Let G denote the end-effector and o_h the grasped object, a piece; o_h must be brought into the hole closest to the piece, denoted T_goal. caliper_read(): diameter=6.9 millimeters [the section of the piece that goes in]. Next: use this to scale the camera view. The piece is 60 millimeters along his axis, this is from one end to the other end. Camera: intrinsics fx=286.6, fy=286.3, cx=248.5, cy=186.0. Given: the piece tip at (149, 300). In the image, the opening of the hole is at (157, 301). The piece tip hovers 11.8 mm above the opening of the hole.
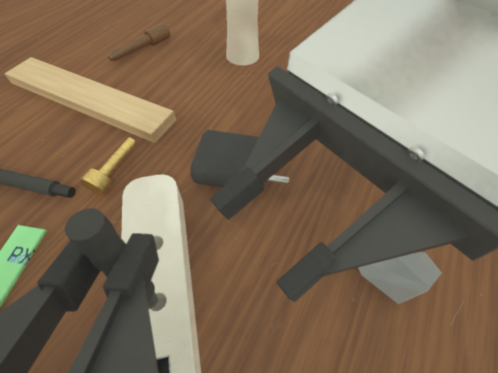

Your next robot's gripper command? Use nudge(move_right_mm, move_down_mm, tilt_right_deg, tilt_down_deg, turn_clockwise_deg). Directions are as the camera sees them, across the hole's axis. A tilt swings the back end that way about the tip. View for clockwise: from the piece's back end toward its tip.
nudge(-0.3, -2.1, 0, 5, 0)
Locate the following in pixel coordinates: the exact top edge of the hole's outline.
(158, 292)
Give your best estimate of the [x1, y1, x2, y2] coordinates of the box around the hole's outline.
[148, 292, 166, 311]
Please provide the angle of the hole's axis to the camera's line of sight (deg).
20°
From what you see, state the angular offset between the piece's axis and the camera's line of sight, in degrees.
24°
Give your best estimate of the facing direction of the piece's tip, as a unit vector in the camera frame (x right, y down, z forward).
[-0.01, 0.62, 0.78]
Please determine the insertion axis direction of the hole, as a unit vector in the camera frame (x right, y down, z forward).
[-0.01, 0.56, 0.83]
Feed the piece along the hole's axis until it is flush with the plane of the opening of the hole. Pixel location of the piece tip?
(157, 306)
